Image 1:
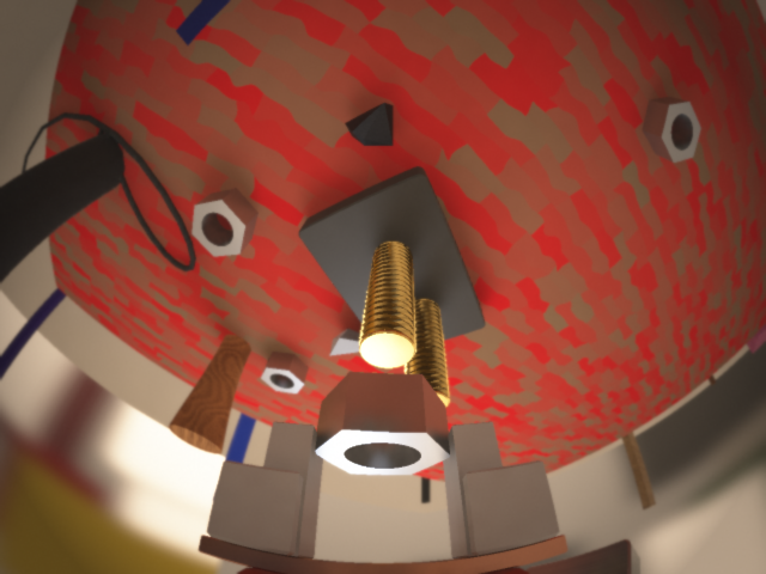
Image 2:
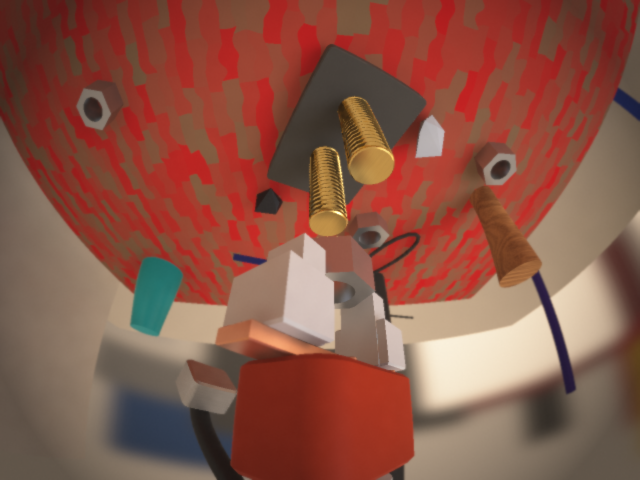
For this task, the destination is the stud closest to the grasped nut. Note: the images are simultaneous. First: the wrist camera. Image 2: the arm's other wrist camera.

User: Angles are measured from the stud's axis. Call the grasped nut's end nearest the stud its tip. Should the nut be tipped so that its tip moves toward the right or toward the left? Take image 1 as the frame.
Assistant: Its tip should move toward the right.

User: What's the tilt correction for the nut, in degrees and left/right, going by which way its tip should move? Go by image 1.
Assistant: 2° right

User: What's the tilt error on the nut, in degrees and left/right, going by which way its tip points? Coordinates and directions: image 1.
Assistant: 2° left
